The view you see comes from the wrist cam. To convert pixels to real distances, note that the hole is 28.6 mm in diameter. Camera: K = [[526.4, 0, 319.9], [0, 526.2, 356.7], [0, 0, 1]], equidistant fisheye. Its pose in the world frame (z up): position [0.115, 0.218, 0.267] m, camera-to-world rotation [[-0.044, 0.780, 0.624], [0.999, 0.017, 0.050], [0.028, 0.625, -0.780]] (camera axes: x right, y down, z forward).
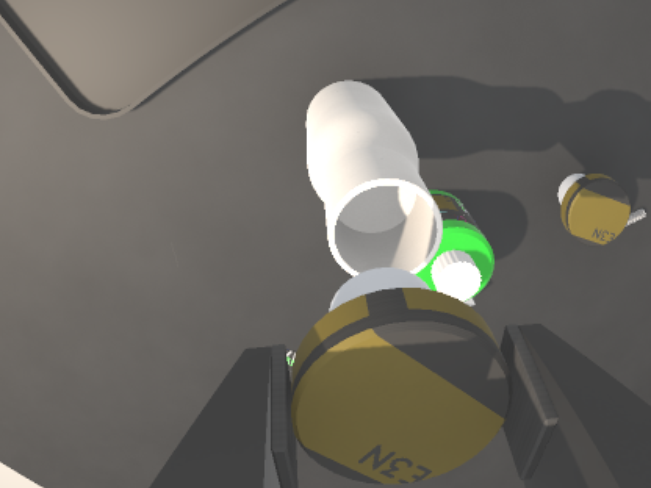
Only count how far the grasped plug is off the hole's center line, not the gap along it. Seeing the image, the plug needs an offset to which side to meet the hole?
The right
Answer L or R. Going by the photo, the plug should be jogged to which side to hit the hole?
R
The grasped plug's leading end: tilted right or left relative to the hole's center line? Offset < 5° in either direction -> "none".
none
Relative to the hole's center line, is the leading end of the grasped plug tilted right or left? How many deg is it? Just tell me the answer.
0°
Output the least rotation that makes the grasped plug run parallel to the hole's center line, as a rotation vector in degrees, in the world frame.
[0, 0, 0]
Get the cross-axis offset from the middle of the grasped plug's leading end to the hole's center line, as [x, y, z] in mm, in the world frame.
[-3.2, 5.1, 0.0]
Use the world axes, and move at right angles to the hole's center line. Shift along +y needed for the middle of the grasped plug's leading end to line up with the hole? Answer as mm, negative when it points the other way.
5
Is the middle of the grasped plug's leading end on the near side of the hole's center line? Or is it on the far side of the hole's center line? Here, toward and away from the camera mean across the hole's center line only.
far side
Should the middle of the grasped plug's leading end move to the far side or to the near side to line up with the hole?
near side
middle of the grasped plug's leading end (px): [383, 314]
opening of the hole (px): [386, 233]
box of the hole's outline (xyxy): [334, 185, 436, 278]
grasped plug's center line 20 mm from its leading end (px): [395, 374]
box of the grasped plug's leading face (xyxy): [329, 267, 435, 357]
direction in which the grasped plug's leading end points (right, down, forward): [-0.03, -0.63, 0.78]
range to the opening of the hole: 14.6 cm
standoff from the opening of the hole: 35 mm
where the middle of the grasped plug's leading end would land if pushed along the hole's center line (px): [366, 243]
